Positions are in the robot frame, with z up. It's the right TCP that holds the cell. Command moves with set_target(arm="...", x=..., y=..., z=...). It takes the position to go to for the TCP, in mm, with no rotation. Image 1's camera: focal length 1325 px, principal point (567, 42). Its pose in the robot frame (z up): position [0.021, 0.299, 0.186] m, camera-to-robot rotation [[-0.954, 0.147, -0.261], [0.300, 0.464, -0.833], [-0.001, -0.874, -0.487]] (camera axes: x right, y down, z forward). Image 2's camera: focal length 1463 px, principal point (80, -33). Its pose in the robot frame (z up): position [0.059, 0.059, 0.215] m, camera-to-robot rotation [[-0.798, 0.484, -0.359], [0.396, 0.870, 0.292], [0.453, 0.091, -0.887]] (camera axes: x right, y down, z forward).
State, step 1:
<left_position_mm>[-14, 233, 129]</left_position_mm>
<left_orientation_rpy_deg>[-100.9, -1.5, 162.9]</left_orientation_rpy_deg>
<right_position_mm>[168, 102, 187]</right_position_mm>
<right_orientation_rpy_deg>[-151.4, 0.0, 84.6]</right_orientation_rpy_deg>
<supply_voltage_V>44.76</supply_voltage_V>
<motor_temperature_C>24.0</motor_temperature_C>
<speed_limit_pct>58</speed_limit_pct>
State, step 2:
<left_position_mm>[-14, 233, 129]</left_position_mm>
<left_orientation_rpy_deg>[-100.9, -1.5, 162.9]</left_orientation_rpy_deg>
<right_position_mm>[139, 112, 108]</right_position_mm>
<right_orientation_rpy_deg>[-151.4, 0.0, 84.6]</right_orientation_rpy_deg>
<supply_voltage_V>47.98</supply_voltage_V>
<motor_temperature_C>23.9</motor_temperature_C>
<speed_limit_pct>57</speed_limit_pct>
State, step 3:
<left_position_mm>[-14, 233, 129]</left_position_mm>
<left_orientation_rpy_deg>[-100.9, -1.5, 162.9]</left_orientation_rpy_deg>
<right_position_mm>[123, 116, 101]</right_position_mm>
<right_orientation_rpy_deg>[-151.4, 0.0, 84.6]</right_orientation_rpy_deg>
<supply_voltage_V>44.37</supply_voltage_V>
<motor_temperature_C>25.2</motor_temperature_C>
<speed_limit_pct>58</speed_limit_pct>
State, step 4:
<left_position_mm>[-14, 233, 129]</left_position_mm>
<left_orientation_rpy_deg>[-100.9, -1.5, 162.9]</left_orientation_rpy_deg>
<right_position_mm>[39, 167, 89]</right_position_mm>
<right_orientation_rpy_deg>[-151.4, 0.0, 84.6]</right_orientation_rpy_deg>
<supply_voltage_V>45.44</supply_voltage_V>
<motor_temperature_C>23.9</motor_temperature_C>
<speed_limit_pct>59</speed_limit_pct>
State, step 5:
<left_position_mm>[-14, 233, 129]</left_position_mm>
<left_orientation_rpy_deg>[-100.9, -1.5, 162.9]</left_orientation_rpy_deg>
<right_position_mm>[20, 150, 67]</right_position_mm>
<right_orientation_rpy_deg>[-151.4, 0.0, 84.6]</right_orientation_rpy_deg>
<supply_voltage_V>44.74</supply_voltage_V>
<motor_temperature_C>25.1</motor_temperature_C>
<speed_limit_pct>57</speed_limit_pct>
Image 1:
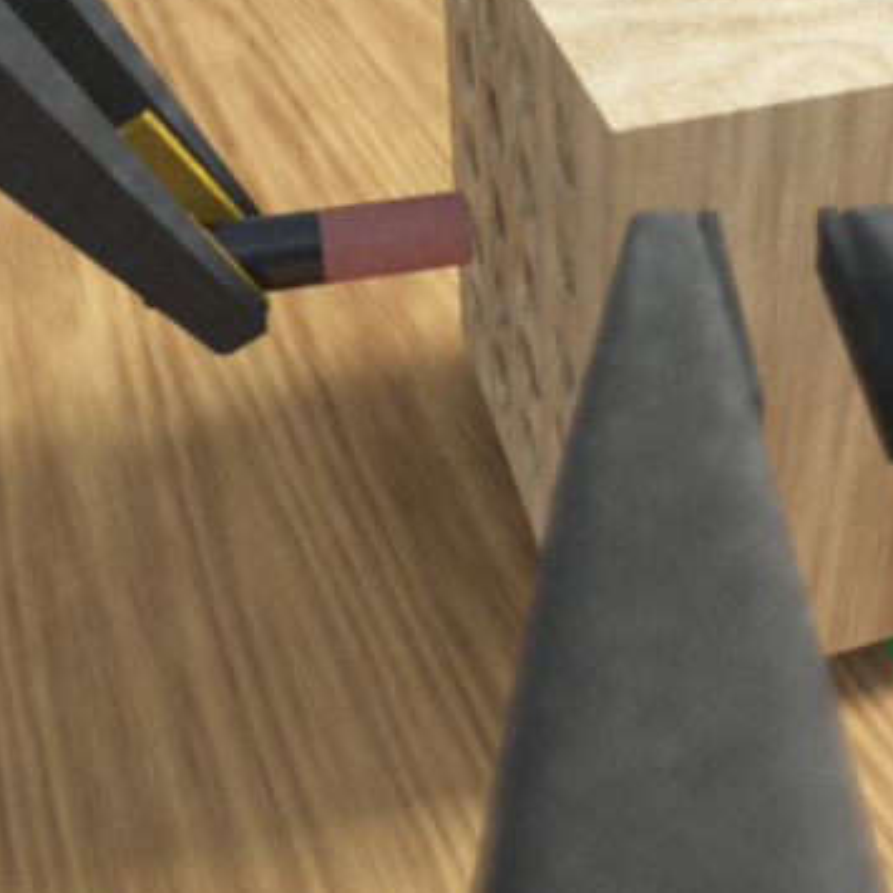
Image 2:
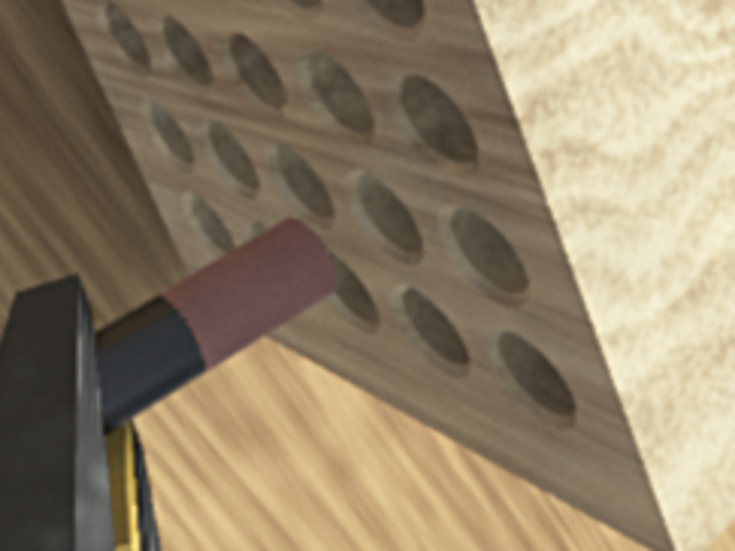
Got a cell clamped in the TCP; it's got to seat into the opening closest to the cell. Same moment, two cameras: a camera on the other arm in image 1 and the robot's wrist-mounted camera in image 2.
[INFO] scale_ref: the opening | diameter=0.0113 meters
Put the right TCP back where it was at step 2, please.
set_target(arm="right", x=139, y=112, z=108)
